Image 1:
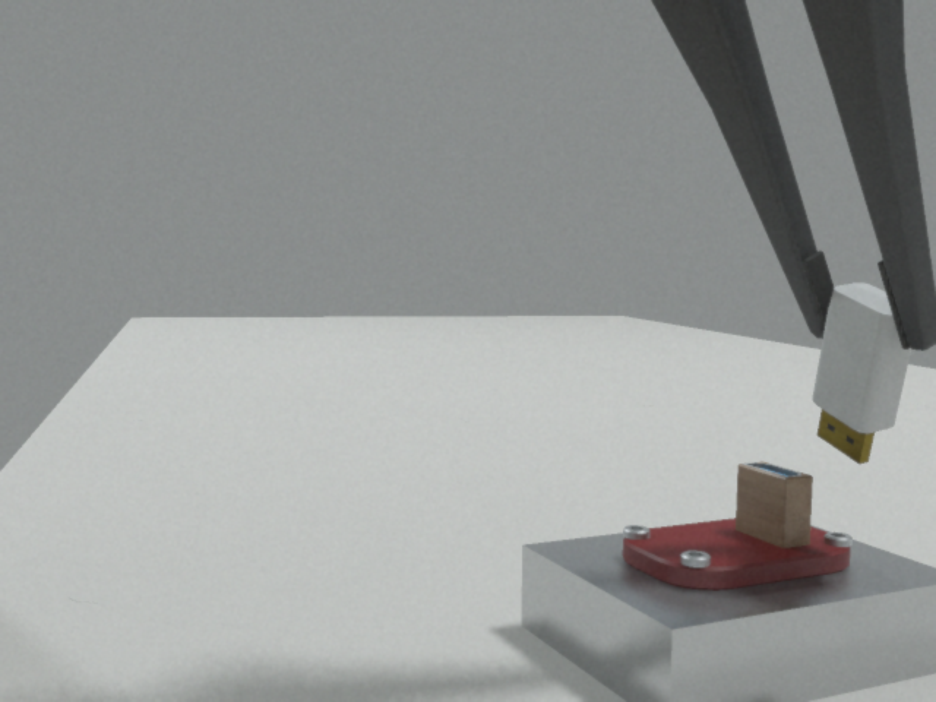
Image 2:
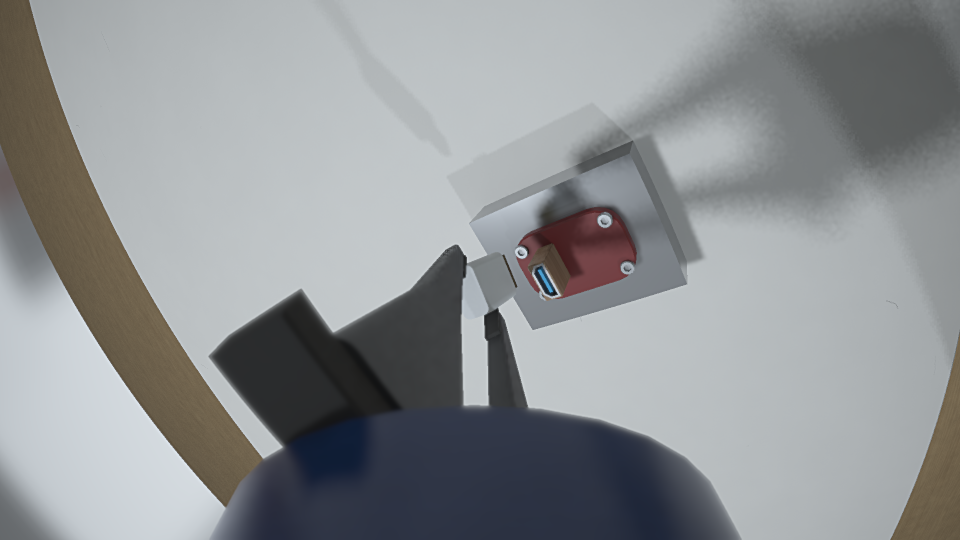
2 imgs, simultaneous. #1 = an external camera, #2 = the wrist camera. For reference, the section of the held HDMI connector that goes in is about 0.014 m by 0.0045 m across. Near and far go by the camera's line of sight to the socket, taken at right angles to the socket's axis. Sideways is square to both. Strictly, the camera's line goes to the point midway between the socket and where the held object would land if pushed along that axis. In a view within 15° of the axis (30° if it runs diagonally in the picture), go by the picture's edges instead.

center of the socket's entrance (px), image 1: (774, 469)
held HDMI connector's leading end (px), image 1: (844, 448)
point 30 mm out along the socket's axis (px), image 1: (779, 342)
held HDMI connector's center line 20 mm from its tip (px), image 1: (860, 369)
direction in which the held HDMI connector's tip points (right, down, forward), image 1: [-0.03, 0.90, 0.43]
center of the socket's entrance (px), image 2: (544, 282)
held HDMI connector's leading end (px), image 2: (506, 272)
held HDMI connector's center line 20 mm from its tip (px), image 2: (487, 282)
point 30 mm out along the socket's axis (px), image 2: (524, 325)
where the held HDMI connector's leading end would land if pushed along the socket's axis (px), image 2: (511, 264)
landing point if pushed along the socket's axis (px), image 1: (843, 476)

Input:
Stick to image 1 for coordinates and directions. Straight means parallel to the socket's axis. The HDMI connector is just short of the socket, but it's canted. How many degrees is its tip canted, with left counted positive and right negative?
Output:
+7°

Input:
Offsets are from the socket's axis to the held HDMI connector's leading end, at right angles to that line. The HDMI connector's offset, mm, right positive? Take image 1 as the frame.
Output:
15 mm

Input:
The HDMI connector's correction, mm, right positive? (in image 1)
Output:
-15 mm

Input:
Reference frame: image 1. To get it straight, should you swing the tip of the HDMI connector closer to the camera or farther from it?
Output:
closer

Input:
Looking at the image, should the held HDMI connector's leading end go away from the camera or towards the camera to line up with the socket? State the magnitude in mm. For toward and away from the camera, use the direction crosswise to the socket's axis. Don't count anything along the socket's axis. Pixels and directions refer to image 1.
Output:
away, 3 mm

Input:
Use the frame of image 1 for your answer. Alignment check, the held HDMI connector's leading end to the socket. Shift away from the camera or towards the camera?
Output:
away

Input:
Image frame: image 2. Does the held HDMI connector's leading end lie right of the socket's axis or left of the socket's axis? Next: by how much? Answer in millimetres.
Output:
left, 16 mm

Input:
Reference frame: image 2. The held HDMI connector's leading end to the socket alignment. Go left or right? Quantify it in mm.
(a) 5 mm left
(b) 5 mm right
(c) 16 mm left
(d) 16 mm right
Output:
d
